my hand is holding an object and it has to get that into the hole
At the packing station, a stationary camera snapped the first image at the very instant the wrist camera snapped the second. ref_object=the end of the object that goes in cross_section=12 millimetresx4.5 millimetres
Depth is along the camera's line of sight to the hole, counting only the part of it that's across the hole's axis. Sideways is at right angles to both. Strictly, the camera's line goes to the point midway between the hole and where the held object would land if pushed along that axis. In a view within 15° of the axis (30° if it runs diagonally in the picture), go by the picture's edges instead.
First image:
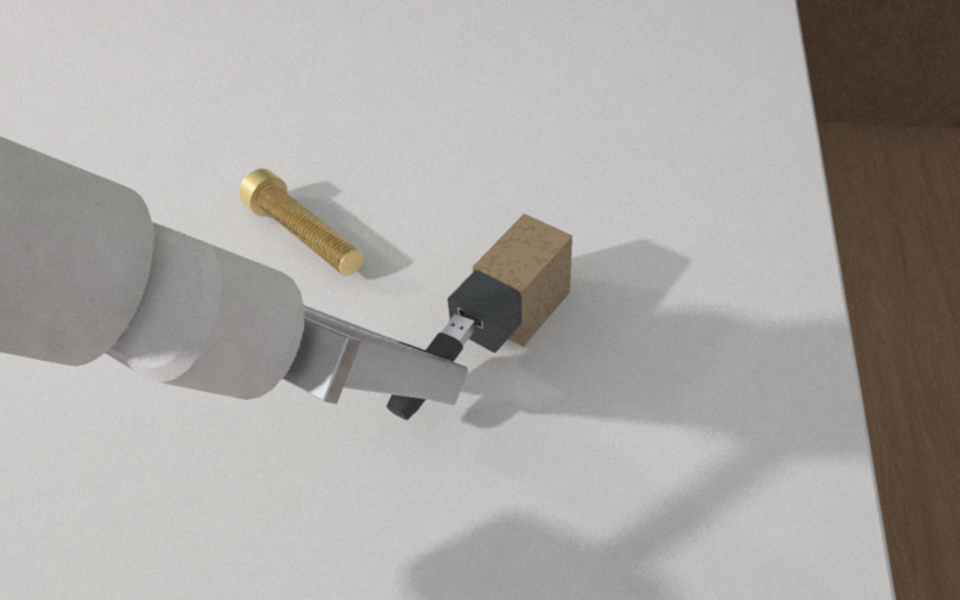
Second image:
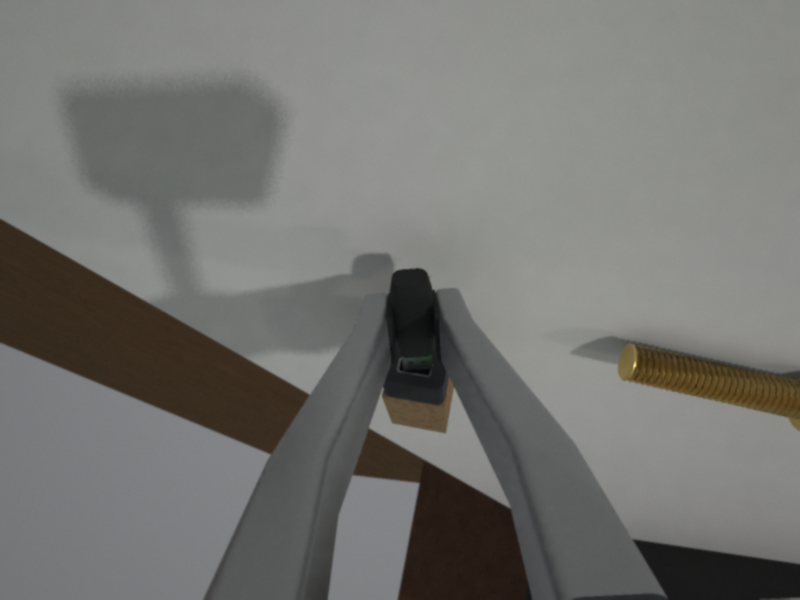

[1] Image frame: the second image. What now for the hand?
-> Tilt the object's tail end 2° left and 10° to the near side, pivoting on its tip. Roll it 15° clockwise, as seen from its tail end. Shift the object 1 mm left. Then guide it straight in.
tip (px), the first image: (466, 319)
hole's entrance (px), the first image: (470, 318)
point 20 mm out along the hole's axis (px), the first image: (443, 347)
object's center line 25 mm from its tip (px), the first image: (434, 362)
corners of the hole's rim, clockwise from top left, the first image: (458, 308), (481, 320), (481, 327), (459, 315)
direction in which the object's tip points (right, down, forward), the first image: [0.56, -0.75, 0.36]
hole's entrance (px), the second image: (414, 367)
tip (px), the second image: (417, 364)
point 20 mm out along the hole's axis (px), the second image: (411, 347)
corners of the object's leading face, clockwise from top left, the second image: (402, 361), (431, 359), (432, 368), (403, 370)
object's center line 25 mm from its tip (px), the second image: (414, 328)
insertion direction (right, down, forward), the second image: [0.09, 0.49, 0.87]
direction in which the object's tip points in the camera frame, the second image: [0.07, 0.63, 0.77]
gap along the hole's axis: 2 mm
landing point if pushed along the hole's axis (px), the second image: (417, 366)
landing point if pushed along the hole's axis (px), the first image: (468, 317)
